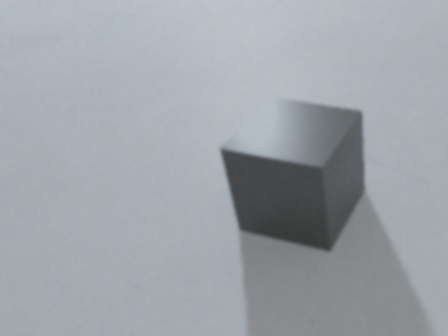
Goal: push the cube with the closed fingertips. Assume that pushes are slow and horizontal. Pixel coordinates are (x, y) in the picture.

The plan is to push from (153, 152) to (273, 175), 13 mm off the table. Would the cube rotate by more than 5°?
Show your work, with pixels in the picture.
In the picture, it goes mostly right.
The center of mass is at (300, 171). Projected to the push's height, it's at (301, 181).
The push's line passes through the center of mass.
Pushing right, through the center of mass, slides it with almost no turn.
Answer: No
